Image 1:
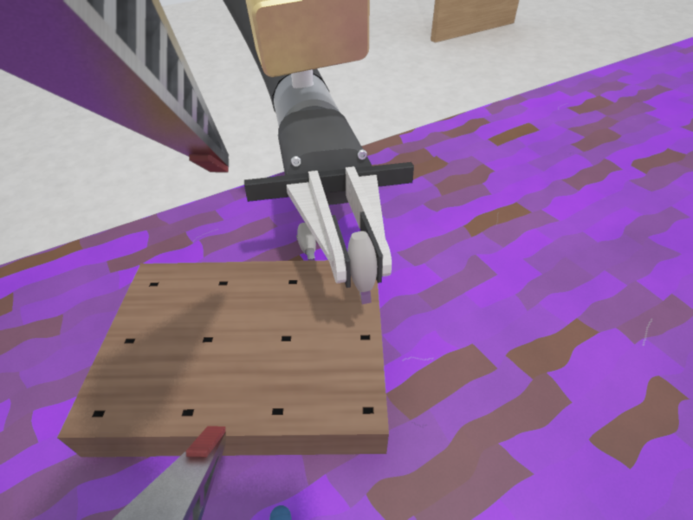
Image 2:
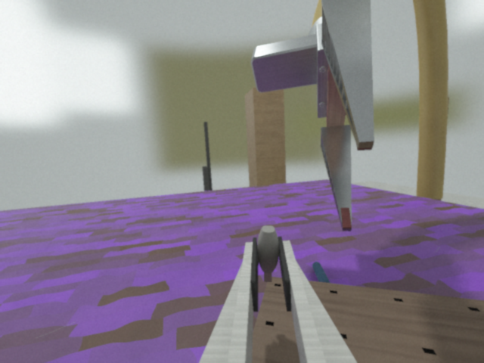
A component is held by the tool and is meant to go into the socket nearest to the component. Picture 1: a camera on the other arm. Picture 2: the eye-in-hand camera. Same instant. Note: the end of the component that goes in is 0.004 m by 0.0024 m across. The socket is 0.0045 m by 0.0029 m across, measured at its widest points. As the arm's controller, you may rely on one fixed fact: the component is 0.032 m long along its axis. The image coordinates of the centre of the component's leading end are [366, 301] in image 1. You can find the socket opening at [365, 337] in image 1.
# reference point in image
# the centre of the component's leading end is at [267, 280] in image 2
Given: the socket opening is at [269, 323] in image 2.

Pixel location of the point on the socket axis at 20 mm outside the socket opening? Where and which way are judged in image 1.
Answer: [365, 310]

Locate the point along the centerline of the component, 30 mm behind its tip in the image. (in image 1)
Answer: [360, 239]

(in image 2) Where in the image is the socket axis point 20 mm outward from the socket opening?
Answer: [268, 289]

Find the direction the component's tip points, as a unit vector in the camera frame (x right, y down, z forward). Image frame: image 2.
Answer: [0.03, 0.93, 0.36]

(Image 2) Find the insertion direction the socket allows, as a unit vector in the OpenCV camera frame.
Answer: [0.05, 0.99, 0.14]

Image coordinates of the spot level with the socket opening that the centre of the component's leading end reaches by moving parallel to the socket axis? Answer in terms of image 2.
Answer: [269, 323]

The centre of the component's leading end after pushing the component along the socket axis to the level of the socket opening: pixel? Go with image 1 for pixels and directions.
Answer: [365, 337]

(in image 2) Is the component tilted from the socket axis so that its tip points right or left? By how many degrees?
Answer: left, 2 deg

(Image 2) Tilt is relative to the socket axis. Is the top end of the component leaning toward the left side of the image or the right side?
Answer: Right side

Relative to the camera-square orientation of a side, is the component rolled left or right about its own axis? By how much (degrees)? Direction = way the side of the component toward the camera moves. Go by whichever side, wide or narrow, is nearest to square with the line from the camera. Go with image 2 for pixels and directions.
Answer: Hard to tell from this view: probably between 2 deg left and 39 deg right. A closer look or another angle would help.

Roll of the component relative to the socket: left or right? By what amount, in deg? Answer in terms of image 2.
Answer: Can't tell exactly from this view: somewhere between 6 deg right and 38 deg right. I'd look again from closer, or from another side.

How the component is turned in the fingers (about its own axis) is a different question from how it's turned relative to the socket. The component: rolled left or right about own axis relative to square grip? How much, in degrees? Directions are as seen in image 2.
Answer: Hard to tell from this view: somewhere between 14 deg left and 18 deg right. I'd look again from closer, or from another side.

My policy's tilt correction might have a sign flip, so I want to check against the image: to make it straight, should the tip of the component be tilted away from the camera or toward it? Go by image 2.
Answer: The tip should be tilted toward the camera.
